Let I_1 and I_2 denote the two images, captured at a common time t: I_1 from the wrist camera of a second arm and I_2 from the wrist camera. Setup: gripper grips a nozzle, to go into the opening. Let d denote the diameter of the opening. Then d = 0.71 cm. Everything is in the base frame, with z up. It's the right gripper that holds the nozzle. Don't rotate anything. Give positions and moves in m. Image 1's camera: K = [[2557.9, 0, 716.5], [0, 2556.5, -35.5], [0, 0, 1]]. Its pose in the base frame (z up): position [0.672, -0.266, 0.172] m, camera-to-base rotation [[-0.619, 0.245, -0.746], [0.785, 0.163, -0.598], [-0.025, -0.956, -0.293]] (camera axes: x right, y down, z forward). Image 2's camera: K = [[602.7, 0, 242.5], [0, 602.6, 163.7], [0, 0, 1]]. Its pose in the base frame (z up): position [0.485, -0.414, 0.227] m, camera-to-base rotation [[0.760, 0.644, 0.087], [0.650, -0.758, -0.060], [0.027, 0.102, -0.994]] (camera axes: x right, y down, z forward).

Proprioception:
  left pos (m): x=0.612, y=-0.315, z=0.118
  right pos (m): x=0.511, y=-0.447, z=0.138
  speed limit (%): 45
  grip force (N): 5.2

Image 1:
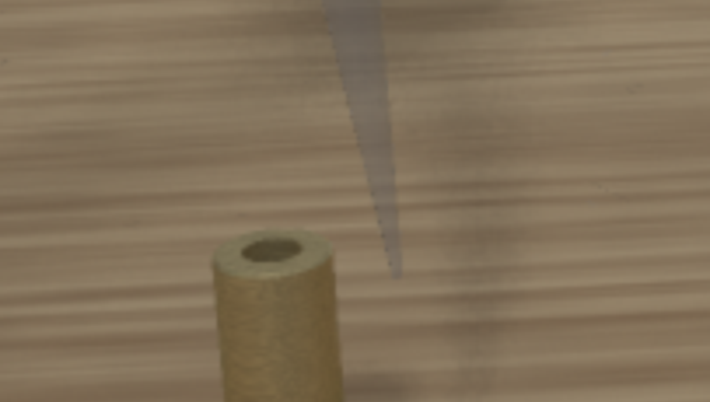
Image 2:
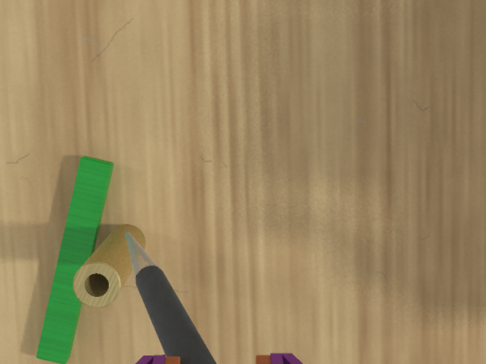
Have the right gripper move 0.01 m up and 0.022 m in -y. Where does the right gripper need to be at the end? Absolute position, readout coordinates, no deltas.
x=0.511, y=-0.469, z=0.148

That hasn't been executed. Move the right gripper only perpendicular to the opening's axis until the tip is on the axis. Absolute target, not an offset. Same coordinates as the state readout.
x=0.514, y=-0.465, z=0.138
